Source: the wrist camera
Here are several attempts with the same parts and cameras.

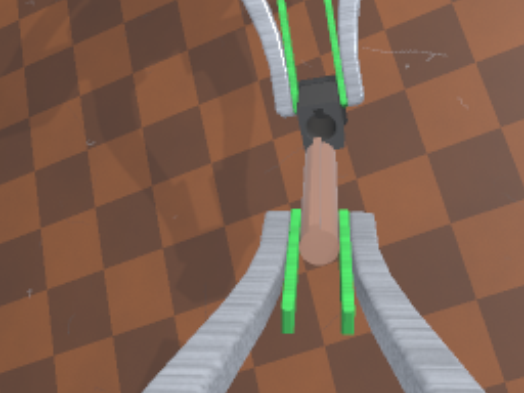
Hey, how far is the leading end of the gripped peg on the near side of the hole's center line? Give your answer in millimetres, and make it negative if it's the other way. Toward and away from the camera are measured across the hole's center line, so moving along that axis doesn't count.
-0.1
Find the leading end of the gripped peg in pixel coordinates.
(320, 156)
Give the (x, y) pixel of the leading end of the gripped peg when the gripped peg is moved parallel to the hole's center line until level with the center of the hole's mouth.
(321, 128)
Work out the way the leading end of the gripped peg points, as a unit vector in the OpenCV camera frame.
[0.01, -0.42, 0.91]

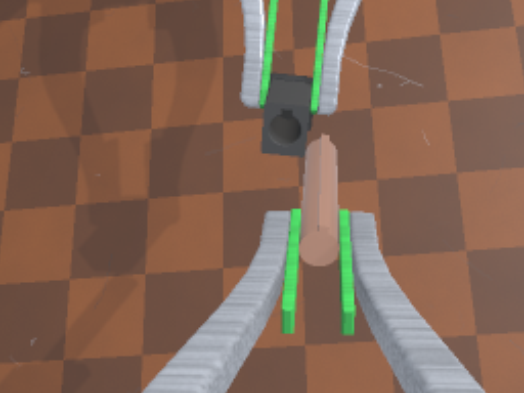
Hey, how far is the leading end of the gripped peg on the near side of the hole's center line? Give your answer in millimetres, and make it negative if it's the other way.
-3.4
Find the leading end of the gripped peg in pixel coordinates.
(321, 153)
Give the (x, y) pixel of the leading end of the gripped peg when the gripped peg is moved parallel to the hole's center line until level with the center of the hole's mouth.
(321, 143)
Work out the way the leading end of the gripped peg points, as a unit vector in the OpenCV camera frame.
[0.02, -0.44, 0.90]

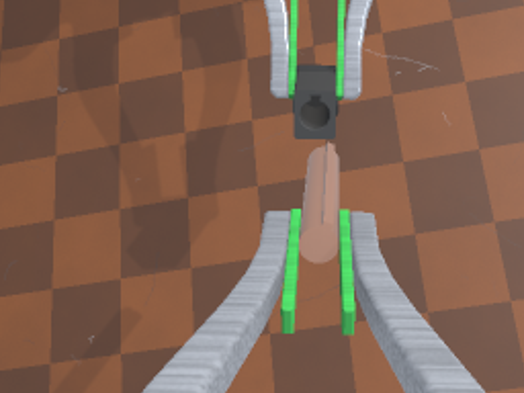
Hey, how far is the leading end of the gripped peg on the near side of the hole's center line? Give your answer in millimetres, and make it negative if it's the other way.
-6.3
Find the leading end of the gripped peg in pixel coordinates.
(323, 161)
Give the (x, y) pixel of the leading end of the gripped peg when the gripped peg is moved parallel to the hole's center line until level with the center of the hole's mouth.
(323, 133)
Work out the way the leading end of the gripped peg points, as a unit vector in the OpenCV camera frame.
[0.03, -0.38, 0.92]

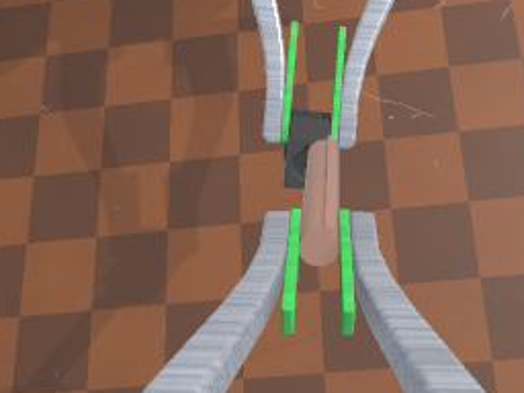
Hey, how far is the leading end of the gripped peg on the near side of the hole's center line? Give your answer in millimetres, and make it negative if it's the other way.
+8.4
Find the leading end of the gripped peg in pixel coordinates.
(323, 154)
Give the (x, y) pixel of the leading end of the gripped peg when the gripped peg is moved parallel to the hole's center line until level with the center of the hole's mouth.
(323, 141)
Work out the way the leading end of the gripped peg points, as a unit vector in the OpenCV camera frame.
[0.03, -0.43, 0.90]
